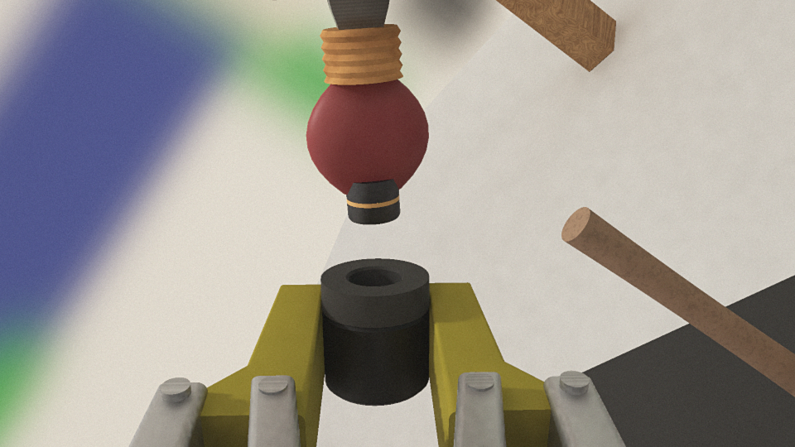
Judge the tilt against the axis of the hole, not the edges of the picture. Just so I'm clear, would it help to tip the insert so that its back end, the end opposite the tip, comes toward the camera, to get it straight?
No

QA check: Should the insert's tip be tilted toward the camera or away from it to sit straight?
The tip should be tilted 4° toward the camera.

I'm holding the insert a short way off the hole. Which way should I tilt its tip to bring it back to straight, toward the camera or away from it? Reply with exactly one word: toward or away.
toward

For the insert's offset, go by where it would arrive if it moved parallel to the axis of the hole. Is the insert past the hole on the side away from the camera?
Yes

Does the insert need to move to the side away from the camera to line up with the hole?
No

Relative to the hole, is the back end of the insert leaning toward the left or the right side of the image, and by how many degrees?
Toward the left side, 3 degrees

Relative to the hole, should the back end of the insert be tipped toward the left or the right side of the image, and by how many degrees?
Toward the right side, 3 degrees
